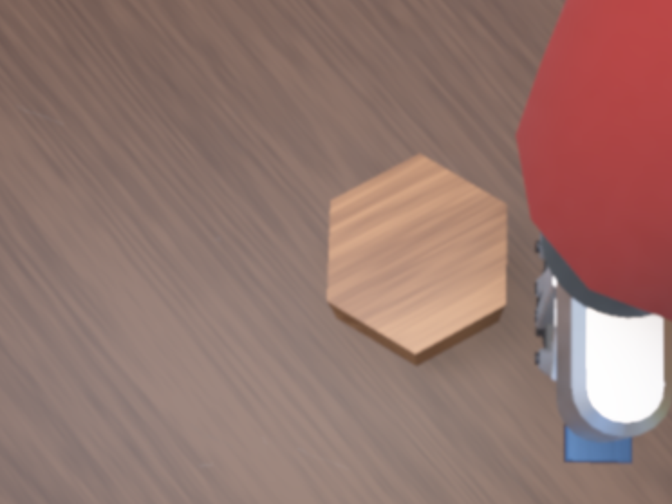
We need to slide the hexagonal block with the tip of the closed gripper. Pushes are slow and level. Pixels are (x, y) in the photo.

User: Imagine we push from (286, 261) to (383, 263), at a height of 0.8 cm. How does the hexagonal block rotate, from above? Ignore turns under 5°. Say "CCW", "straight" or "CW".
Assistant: straight
